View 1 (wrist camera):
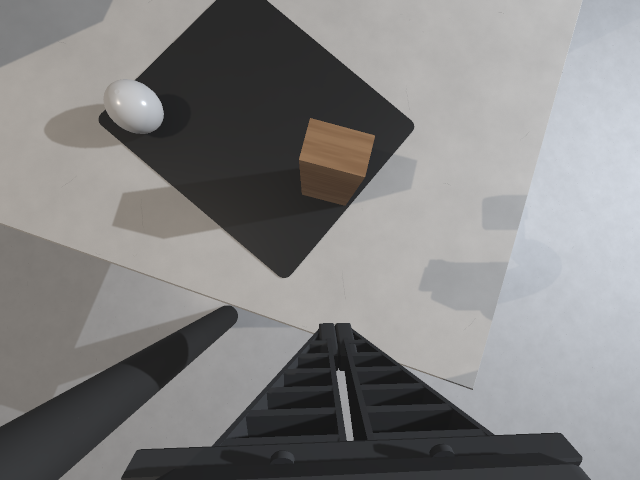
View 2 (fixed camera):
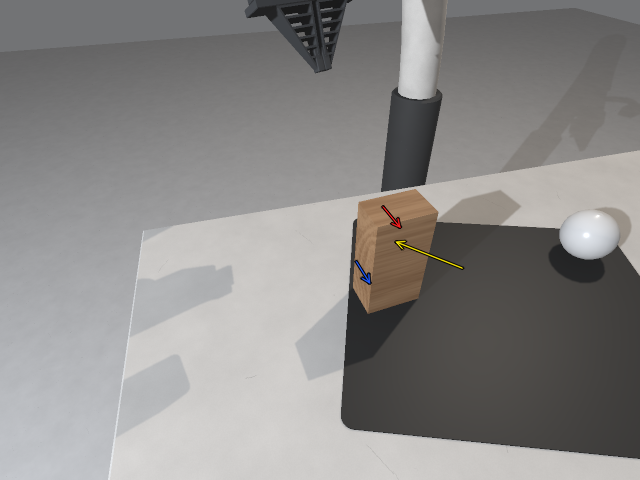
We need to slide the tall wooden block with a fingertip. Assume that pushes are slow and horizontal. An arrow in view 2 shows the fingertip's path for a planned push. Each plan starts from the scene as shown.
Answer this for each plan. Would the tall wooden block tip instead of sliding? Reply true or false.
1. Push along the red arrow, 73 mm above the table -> true
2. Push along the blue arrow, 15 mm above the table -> false
